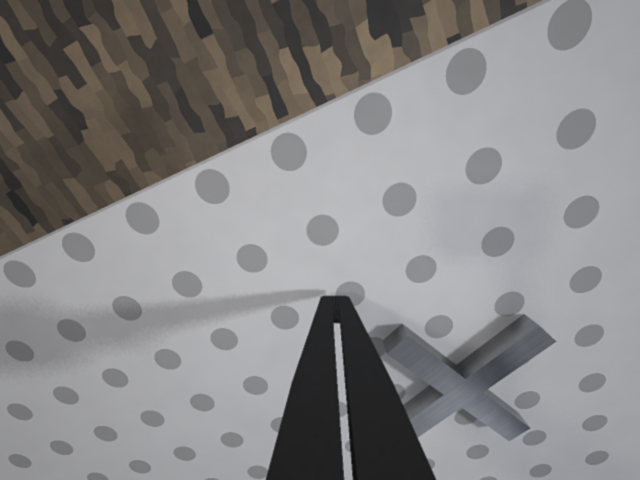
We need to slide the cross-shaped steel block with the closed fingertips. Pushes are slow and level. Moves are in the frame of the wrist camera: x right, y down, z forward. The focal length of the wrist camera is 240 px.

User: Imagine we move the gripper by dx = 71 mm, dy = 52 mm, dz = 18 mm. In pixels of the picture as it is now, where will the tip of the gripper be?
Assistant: [426, 359]

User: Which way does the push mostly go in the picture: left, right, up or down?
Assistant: right

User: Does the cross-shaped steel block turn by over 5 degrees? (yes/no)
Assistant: no
